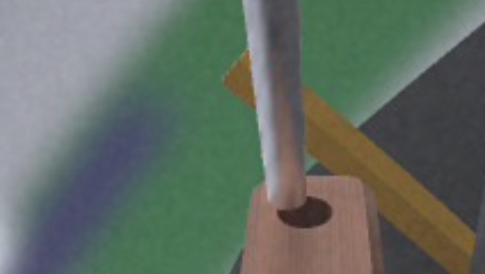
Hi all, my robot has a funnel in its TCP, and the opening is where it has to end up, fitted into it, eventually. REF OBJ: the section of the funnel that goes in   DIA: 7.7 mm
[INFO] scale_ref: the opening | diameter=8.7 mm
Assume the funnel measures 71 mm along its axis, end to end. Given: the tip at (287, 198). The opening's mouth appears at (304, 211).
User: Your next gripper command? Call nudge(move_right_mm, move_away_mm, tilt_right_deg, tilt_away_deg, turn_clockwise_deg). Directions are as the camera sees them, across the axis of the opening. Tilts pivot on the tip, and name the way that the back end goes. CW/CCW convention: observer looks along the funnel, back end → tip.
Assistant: nudge(2.7, -3.3, 3, 1, 0)
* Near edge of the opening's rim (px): (305, 228)
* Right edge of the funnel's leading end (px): (306, 197)
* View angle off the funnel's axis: 55°
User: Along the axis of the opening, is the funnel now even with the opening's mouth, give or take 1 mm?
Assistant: Yes
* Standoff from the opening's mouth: 0.3 mm
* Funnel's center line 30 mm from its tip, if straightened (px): (283, 17)
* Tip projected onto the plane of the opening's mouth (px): (287, 200)
